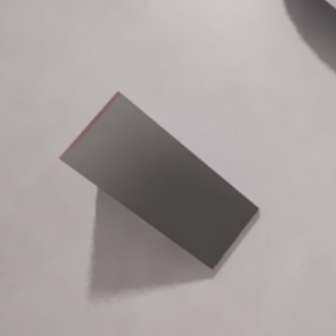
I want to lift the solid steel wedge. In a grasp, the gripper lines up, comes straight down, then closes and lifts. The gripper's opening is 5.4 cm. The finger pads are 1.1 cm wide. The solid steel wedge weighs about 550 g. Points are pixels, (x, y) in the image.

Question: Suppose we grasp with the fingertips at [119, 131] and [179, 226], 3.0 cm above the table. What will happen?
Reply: A finger hits the solid steel wedge on the way in.
